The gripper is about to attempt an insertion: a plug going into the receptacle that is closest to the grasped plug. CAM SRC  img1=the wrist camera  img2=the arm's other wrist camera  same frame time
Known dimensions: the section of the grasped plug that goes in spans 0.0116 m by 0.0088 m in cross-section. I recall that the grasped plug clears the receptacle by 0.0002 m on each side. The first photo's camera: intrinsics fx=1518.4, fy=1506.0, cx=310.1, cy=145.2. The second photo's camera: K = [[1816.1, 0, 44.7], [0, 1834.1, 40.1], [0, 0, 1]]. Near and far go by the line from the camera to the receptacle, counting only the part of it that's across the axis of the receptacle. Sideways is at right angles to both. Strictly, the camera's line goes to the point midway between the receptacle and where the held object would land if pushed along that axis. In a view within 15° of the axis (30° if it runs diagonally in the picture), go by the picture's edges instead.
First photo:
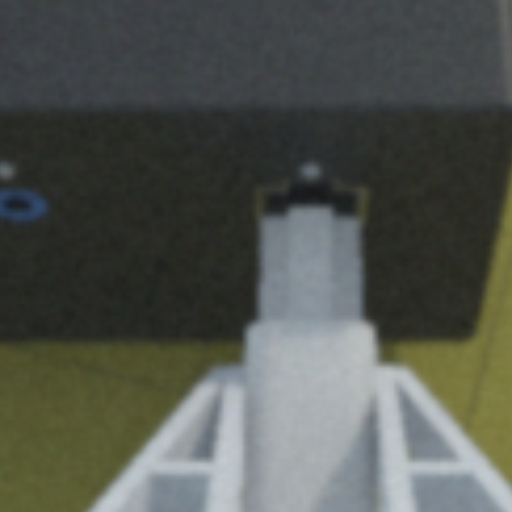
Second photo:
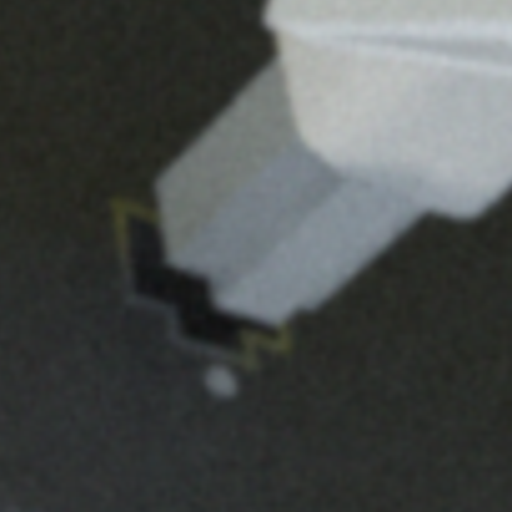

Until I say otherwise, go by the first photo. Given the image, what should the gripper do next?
It's lined up and straight, so slide it straight in.
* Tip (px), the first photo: [310, 229]
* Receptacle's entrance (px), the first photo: [311, 204]
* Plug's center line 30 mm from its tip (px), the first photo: [310, 463]
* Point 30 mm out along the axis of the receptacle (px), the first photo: [310, 433]
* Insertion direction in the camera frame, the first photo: [0.00, -0.85, 0.53]
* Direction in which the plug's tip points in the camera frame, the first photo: [0.00, -0.85, 0.53]
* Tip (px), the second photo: [232, 248]
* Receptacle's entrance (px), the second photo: [201, 276]
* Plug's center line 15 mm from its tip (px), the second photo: [373, 113]
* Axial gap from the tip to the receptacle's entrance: 3.6 mm
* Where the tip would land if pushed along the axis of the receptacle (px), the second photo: [202, 277]
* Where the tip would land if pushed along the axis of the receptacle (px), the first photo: [310, 204]
